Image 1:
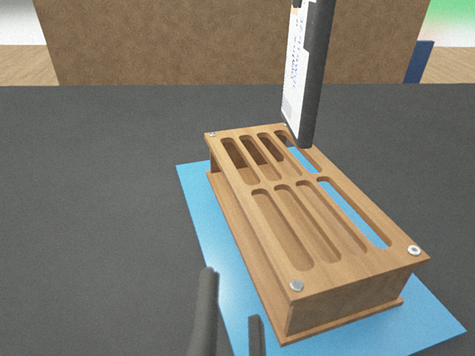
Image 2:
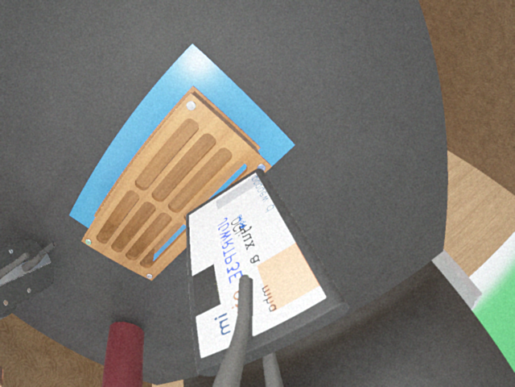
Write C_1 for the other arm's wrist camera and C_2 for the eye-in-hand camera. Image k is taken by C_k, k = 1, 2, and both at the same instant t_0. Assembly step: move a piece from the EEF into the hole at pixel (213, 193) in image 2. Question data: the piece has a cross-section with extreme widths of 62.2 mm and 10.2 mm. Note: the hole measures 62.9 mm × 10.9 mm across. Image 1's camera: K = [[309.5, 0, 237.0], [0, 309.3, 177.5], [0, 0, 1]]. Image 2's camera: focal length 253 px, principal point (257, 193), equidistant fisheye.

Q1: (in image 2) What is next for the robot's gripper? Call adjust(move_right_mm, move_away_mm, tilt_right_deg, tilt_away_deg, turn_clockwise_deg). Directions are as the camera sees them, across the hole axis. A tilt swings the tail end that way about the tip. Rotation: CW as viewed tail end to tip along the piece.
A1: adjust(-7.1, 4.2, -3, 2, -14)
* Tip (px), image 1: (294, 129)
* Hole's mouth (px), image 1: (295, 149)
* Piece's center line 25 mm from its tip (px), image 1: (298, 96)
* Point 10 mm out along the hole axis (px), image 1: (297, 137)
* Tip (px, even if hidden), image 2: (224, 196)
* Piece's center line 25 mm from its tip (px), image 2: (230, 217)
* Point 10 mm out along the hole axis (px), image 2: (214, 201)
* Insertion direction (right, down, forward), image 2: [-0.20, -0.51, 0.83]
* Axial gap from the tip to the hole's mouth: 1.20 cm
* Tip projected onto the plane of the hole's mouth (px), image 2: (223, 187)
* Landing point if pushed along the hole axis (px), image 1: (292, 143)
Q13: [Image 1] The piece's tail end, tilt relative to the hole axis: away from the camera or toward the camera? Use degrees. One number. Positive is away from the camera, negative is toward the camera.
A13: 3
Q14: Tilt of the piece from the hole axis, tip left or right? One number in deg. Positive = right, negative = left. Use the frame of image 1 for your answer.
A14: 1
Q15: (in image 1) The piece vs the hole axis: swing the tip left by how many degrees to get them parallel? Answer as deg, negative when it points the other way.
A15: 1
